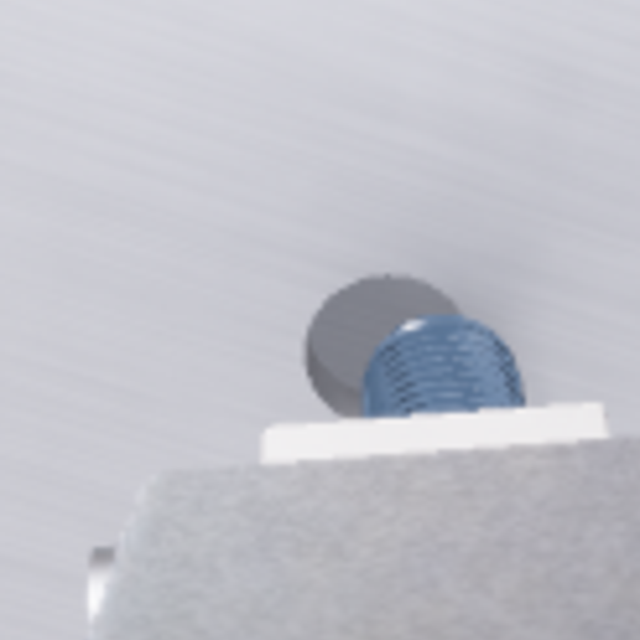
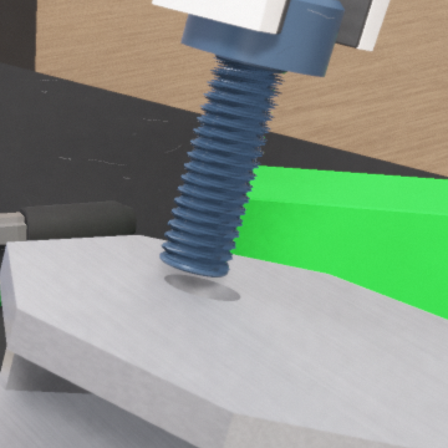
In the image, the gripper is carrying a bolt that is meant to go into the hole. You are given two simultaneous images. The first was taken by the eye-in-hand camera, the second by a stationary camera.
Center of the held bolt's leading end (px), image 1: (441, 383)
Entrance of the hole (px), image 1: (387, 353)
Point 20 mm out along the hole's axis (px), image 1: (388, 478)
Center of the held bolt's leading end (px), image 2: (192, 266)
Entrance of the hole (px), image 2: (202, 287)
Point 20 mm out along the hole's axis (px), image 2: (236, 167)
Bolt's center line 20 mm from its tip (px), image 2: (226, 147)
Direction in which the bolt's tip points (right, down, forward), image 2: [-0.21, 0.92, 0.32]
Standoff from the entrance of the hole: 2.1 mm
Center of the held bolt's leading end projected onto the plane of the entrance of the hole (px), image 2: (189, 278)
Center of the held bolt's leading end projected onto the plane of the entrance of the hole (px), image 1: (440, 371)

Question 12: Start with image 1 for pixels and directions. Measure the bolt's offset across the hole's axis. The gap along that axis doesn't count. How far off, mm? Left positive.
-3.9 mm

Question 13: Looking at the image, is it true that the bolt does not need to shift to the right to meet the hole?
Yes

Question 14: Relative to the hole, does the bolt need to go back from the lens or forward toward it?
Forward toward the lens, 1.6 mm.

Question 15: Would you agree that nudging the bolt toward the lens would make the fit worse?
No

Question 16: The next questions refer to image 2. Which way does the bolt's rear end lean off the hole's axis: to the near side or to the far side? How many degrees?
1° to the far side
